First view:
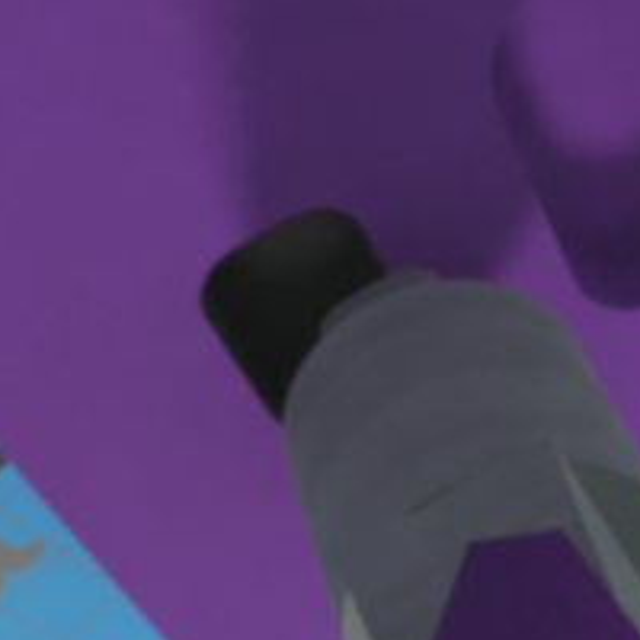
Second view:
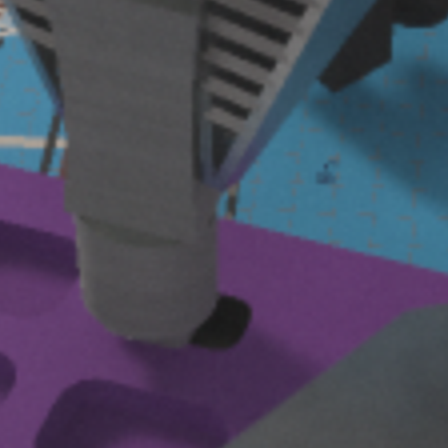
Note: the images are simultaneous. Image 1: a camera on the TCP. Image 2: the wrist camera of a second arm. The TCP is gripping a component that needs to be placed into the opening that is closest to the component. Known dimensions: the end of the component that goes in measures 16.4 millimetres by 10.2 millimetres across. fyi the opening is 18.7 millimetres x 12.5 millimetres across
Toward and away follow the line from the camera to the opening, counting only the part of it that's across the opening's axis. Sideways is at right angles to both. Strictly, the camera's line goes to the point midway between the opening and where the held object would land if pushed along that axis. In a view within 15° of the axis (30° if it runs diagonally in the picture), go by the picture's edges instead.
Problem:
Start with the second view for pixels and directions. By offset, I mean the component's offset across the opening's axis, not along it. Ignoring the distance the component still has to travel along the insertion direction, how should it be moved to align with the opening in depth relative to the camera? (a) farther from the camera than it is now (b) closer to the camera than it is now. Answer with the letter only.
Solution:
a
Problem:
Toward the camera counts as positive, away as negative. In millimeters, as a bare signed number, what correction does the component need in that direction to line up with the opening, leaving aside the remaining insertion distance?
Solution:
-1.3
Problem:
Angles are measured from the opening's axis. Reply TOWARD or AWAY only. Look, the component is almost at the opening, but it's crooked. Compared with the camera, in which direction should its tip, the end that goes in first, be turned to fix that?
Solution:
AWAY
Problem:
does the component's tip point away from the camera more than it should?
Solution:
no
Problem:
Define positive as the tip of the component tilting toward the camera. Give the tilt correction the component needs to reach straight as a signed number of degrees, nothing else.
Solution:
-1.5
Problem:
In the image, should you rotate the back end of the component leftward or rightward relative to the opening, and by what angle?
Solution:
Leftward, 5.7°
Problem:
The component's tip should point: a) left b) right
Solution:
b
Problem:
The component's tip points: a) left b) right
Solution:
a
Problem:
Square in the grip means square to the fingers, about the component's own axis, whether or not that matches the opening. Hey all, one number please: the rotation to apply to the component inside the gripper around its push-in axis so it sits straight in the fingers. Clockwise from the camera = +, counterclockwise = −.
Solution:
18.4°
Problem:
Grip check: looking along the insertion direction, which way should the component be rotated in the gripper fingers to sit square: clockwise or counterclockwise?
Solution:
Clockwise
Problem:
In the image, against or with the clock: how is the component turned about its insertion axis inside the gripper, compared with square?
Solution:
against the clock
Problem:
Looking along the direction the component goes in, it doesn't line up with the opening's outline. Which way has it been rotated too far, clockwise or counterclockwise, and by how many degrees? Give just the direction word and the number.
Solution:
counterclockwise 4.3
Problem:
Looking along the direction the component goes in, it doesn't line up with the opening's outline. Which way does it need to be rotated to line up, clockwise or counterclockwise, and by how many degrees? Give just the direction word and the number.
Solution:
clockwise 4.3
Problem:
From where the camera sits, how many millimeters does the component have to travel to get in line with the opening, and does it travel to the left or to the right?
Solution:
8.2 mm, to the right
